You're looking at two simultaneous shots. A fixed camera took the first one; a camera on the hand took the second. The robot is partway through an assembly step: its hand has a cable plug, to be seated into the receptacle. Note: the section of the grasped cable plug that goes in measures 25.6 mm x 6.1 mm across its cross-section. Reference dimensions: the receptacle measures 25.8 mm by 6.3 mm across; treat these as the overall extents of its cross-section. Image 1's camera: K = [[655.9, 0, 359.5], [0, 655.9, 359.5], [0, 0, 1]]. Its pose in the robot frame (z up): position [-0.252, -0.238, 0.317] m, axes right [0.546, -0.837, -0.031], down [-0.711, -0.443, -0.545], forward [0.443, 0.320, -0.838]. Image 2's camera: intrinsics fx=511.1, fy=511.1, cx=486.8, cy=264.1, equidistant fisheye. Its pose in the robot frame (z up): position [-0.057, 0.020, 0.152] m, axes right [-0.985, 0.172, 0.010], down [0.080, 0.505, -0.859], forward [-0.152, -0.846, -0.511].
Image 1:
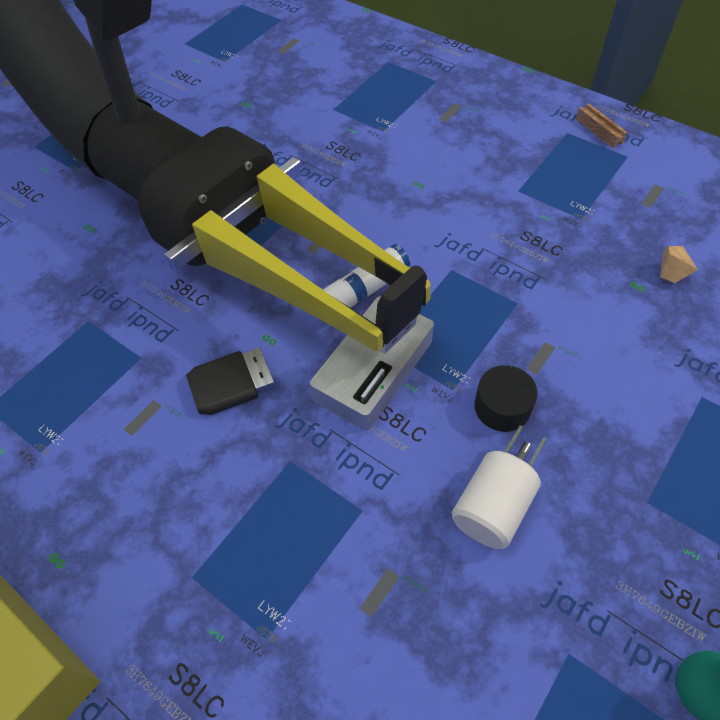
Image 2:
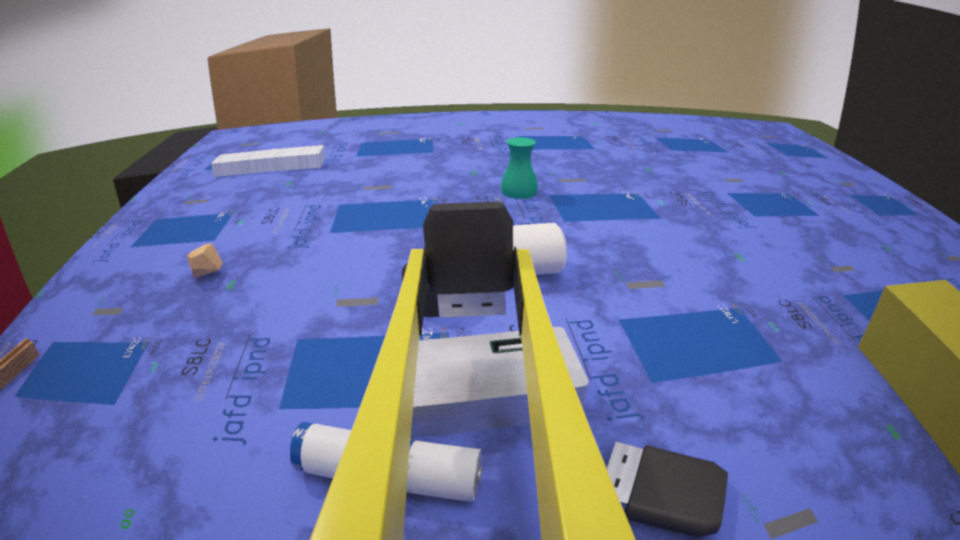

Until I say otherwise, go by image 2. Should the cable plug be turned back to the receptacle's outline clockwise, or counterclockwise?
counterclockwise
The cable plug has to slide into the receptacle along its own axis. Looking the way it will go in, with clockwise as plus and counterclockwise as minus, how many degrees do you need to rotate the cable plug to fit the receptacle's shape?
-8°
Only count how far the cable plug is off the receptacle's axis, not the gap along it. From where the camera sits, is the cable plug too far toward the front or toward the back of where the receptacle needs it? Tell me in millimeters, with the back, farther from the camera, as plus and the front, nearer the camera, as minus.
-3 mm
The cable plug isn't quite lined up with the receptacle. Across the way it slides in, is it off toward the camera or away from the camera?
toward
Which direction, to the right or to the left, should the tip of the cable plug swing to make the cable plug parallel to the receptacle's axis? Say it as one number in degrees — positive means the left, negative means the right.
2
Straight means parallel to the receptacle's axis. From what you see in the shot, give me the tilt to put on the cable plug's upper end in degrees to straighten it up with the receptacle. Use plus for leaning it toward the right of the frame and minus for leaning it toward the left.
2°
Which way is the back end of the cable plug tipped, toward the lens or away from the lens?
Away from the lens
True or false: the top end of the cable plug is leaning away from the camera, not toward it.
True
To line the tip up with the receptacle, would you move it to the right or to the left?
Right
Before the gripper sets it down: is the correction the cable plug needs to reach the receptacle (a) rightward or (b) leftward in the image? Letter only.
a
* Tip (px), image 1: (395, 336)
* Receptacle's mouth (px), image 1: (372, 382)
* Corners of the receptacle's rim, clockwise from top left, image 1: (380, 362), (390, 367), (364, 402), (354, 397)
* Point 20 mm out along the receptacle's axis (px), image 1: (372, 361)
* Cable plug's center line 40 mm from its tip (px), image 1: (403, 288)
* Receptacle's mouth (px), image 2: (523, 343)
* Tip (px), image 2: (472, 312)
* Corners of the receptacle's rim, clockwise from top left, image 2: (491, 342), (551, 335), (555, 345), (494, 352)
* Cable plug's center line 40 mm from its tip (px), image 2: (467, 216)
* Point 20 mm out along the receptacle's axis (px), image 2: (526, 304)
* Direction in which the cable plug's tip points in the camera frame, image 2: [0.03, 0.89, 0.46]
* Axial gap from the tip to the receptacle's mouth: 18 mm
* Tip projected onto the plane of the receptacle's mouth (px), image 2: (472, 347)
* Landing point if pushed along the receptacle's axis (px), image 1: (395, 355)
